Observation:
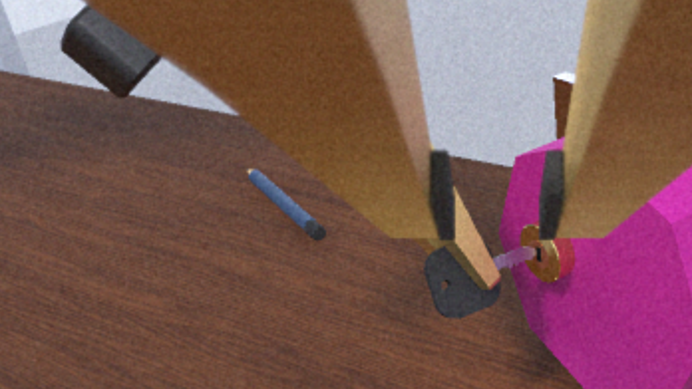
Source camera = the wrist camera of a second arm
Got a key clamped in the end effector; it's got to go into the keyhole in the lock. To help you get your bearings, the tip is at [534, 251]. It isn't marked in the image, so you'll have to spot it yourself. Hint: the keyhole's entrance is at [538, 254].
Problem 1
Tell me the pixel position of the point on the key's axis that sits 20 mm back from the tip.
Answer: [490, 267]
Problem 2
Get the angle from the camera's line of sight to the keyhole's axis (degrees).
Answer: 58 deg
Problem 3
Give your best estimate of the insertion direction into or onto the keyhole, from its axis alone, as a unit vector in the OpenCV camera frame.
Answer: [0.79, -0.39, 0.48]
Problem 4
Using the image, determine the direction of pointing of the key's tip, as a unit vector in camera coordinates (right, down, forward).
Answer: [0.84, -0.34, 0.42]
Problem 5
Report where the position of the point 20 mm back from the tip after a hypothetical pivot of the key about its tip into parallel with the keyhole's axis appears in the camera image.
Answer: [493, 270]
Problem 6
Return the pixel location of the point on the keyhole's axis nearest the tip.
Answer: [534, 256]
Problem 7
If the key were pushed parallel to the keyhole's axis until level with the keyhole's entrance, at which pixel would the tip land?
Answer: [538, 249]
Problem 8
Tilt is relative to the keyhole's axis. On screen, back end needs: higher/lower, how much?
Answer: Lower, 4°
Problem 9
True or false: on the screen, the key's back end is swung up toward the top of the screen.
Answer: True
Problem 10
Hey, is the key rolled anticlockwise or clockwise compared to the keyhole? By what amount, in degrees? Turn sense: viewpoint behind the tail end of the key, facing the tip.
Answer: Unclear from this view: probably between 22 deg clockwise and 34 deg anticlockwise. I'd look again from closer, or from another side.
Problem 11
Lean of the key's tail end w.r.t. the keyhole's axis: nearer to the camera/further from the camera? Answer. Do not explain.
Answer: Further
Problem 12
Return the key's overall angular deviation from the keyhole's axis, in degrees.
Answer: 5 deg
